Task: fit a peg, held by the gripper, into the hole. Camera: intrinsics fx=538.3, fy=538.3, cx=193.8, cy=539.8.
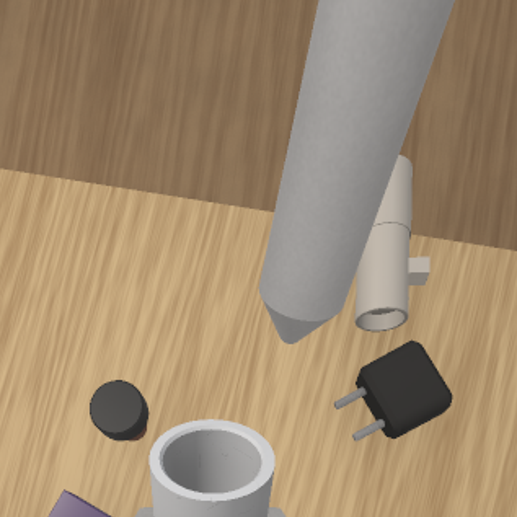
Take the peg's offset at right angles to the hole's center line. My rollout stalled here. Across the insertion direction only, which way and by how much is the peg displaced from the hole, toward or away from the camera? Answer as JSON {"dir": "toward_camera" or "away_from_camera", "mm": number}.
{"dir": "away_from_camera", "mm": 20.7}

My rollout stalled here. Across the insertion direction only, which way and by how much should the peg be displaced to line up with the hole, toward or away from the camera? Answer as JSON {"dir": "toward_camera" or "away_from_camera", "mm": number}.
{"dir": "toward_camera", "mm": 20.7}

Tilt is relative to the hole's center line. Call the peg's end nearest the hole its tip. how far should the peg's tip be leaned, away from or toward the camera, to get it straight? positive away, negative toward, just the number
-8.5°

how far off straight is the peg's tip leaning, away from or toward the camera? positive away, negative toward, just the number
+8.5°

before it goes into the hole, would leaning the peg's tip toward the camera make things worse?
no

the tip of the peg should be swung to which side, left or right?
right

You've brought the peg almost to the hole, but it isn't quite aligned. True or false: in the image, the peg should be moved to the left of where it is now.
True

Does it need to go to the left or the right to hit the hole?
left
